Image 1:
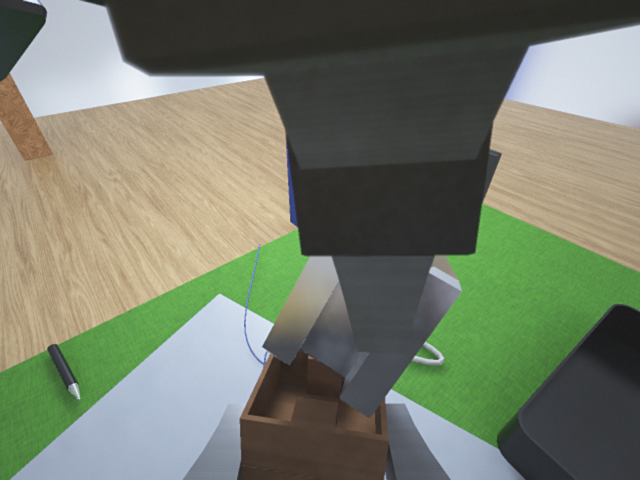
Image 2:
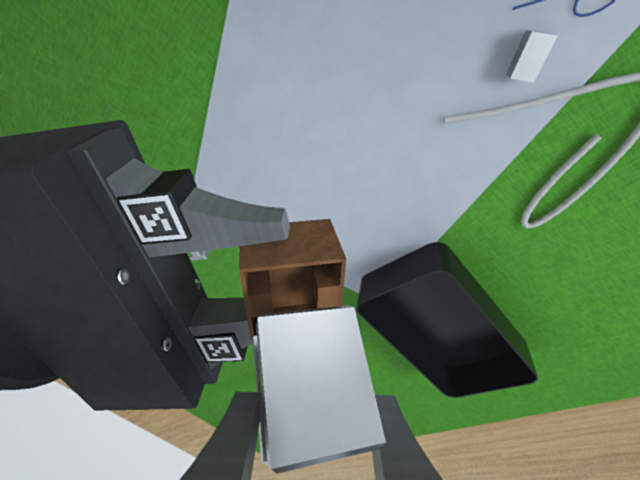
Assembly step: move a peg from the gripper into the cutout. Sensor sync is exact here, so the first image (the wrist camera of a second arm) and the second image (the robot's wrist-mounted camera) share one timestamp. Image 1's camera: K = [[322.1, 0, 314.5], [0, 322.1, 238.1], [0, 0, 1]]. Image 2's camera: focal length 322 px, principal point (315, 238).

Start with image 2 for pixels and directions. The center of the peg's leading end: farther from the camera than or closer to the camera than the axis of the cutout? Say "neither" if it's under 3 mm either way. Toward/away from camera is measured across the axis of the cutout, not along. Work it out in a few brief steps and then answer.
Image 2: leading end at (298, 322), cutout at (295, 301)
Image 1: leading end at (326, 352), cutout at (321, 378)
Let g be the gap along the axis, d the offset away from image 2's camera, and s the offset to the right in image 2
s ≈ -0.1 mm
In image 2 it looks 6.5 mm out along the axis: 0.73 g + 0.69 d = 6.5
In image 1 it looks 0.9 mm across the axis (right is positive): 1.0 d + 0.01 s = 0.9
Solving: g = 8.1 mm, d = 0.9 mm
Answer: neither
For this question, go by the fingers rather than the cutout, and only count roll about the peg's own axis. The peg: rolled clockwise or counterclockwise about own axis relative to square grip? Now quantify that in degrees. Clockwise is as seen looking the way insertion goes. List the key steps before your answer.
Across its leading end, its midline runs from (258, 326) to (336, 318)
Square in the fingers, that would run from (258, 329) to (337, 315)
So it's rolled about 13° clockwise
Answer: Clockwise, 13 degrees
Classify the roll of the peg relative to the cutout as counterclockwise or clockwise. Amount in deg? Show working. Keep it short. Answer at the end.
Across its leading end, its midline runs from (258, 326) to (336, 318)
Matched to the cutout, that would run from (258, 328) to (337, 316)
So it's rolled about 8° clockwise
Answer: Clockwise, 8 degrees
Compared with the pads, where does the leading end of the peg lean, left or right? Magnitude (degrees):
Left, 11 degrees
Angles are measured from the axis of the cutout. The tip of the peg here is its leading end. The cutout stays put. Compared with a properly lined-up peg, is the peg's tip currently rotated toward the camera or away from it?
The tip is rotated 25° toward the camera.
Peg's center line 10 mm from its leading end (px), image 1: (344, 323)
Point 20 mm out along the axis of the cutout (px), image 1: (324, 310)
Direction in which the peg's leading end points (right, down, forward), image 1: [-0.45, 0.85, 0.29]
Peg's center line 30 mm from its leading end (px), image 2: (314, 431)
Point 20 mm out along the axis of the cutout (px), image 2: (304, 353)
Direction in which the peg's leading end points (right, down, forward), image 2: [-0.17, -0.86, 0.48]
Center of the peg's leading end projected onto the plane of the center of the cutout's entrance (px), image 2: (295, 303)
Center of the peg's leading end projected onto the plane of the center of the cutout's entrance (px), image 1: (325, 378)
